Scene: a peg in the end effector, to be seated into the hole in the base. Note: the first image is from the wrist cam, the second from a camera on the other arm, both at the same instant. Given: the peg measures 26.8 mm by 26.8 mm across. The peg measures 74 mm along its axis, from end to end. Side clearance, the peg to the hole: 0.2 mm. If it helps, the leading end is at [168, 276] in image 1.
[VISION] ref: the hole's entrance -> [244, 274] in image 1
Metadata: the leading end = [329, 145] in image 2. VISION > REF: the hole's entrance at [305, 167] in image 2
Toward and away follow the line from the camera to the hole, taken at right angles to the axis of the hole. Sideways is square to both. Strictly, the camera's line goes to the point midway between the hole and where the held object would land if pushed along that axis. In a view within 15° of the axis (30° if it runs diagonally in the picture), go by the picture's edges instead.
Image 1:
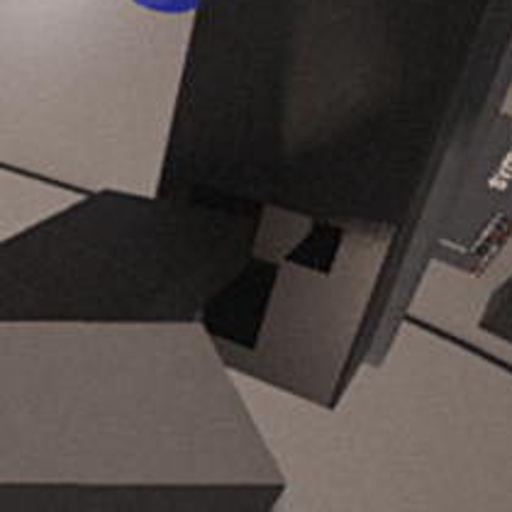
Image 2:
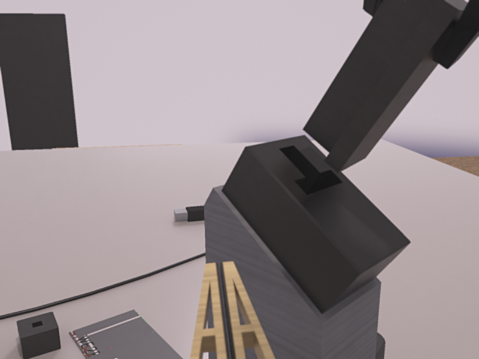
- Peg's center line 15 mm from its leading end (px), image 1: [130, 305]
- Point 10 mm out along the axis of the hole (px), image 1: [224, 293]
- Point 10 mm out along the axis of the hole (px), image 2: [316, 150]
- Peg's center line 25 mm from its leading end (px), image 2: [360, 101]
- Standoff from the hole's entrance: 10.4 mm
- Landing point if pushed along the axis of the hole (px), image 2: [318, 162]
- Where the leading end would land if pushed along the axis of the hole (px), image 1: [191, 258]

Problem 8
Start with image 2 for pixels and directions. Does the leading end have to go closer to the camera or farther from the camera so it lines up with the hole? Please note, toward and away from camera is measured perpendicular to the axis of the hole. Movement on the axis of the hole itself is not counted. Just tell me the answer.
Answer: Closer

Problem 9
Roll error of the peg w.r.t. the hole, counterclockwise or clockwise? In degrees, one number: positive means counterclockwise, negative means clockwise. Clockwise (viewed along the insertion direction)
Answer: 7
